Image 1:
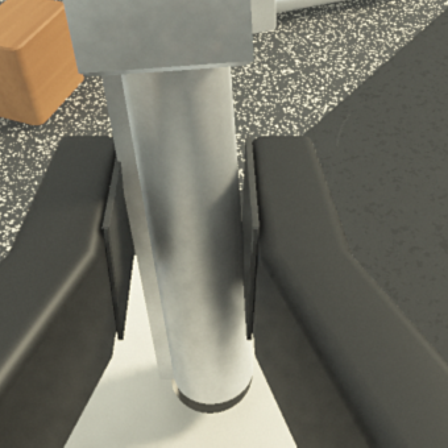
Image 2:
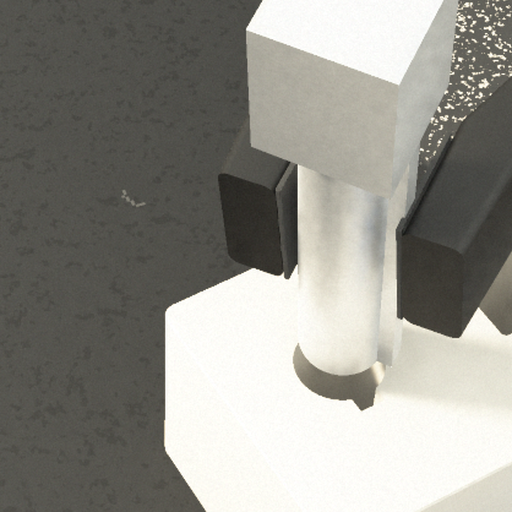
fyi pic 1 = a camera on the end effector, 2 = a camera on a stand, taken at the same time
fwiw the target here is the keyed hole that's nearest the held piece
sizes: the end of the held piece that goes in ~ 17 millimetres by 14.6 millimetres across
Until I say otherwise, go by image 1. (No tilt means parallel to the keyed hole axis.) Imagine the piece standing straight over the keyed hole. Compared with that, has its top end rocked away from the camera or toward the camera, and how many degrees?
Away from the camera, 10 degrees.
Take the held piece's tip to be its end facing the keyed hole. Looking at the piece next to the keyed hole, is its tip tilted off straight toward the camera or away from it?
Its tip is tilted off toward the camera.
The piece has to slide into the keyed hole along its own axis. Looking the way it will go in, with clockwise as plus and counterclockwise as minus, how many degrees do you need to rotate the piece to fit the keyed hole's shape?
+33°
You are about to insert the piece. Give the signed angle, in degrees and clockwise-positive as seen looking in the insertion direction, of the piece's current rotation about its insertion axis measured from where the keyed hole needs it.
-33°
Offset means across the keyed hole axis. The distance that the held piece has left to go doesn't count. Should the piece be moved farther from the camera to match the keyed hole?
Yes
